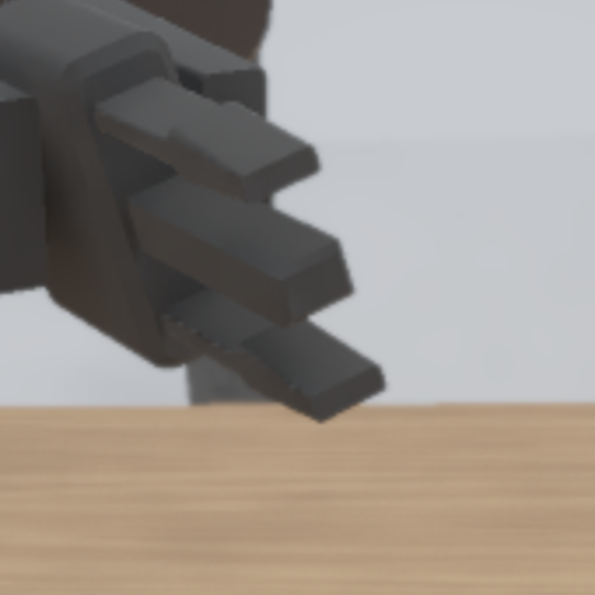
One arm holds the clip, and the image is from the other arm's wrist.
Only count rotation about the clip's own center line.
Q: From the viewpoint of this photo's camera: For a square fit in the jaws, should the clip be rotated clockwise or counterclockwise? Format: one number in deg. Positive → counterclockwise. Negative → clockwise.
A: -16

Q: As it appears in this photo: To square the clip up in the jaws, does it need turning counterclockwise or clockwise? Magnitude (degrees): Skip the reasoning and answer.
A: 16° clockwise

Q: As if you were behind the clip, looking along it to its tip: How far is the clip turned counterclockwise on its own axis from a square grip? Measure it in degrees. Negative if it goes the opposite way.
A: -16

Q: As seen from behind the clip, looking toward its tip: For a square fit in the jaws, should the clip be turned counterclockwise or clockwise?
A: Counterclockwise
